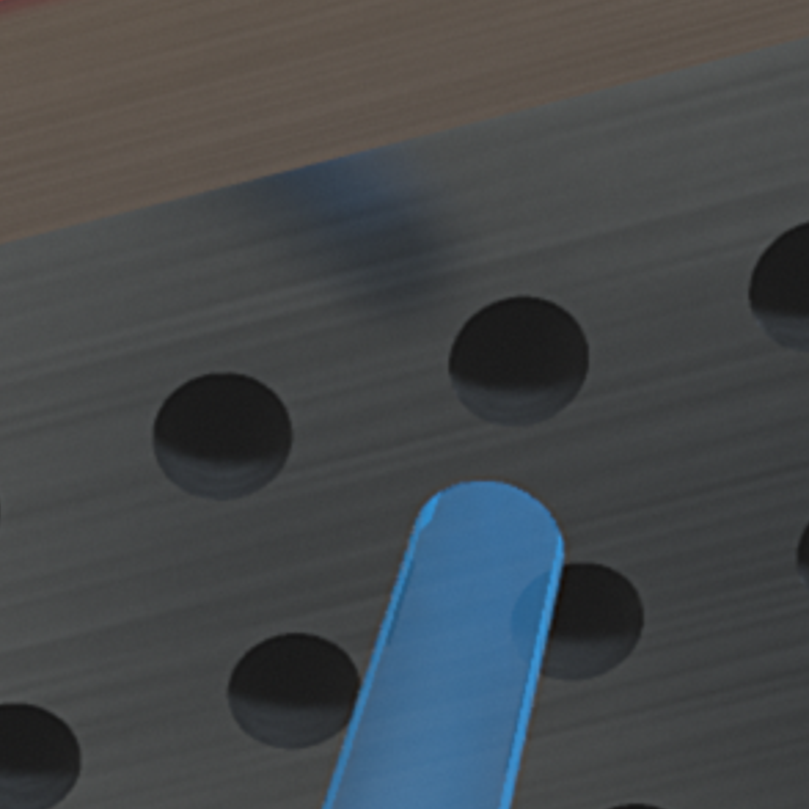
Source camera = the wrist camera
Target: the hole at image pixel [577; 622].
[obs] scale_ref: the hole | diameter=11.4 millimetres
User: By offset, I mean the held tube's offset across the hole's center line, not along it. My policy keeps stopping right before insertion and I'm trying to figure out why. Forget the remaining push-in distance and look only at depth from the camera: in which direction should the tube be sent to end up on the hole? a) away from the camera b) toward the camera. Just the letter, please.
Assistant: a
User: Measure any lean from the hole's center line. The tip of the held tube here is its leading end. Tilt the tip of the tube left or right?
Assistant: Left
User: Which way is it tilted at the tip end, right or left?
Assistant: right
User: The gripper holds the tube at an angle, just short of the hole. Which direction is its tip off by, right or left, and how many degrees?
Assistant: Right, 14 degrees
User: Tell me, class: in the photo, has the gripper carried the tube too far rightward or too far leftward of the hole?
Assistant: It has carried it too far leftward.
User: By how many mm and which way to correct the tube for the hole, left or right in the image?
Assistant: 4.6 mm right
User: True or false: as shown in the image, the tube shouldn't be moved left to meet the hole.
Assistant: True
